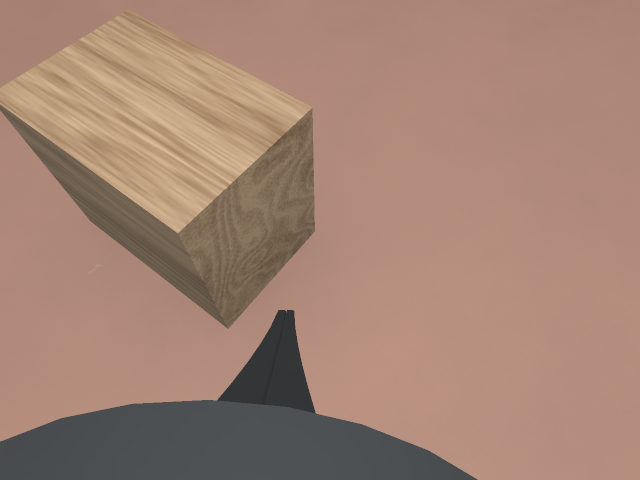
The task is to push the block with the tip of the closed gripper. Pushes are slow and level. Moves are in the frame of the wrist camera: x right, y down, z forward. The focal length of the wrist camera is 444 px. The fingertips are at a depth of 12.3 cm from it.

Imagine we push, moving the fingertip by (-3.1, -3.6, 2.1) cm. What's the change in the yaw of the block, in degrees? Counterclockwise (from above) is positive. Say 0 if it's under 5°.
0

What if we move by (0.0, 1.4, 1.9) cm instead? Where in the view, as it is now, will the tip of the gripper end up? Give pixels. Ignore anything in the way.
(291, 361)

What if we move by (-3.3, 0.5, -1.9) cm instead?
(139, 365)

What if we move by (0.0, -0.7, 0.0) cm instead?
(286, 302)

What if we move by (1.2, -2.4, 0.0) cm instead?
(328, 240)

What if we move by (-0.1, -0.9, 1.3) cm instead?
(288, 291)

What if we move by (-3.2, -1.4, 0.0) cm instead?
(172, 276)

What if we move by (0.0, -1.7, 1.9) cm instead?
(291, 262)
